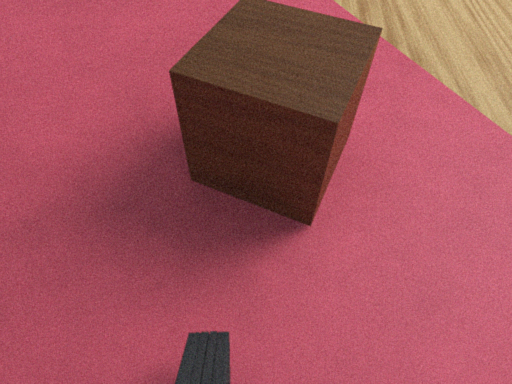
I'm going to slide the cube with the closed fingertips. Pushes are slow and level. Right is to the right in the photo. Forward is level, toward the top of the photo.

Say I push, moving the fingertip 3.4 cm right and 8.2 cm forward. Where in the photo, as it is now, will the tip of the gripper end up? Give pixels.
(307, 149)

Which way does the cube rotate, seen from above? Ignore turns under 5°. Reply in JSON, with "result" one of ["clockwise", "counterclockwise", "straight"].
{"result": "counterclockwise"}
